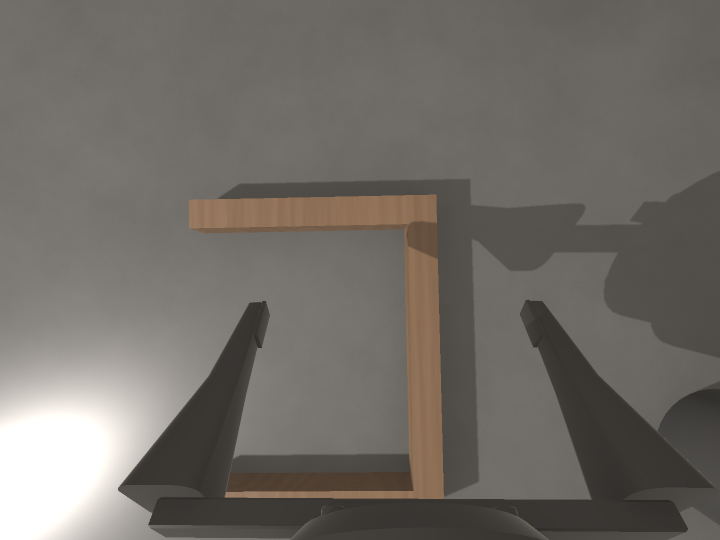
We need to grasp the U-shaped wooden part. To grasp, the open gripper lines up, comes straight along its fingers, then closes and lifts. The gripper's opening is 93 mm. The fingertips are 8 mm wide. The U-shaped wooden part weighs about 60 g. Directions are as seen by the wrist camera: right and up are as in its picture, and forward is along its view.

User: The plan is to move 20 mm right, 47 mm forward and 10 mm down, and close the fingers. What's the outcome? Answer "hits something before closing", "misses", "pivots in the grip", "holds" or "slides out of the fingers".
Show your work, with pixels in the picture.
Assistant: Open fingertips: (333, 317) and (520, 316)
Their height above the table: 18 mm
Way in: clear.
The fingers overlap it by 3 mm from their tips.
Width at the pads: 14 mm
Once gripped, the pads press on it head-on.
Weight: about 60 g
Center of mass: (352, 352)
The pads can hold that.
Answer: holds

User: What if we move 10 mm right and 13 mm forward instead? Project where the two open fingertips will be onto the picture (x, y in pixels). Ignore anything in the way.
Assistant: (300, 304) and (531, 303)

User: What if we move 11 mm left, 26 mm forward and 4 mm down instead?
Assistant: (259, 311) and (471, 311)
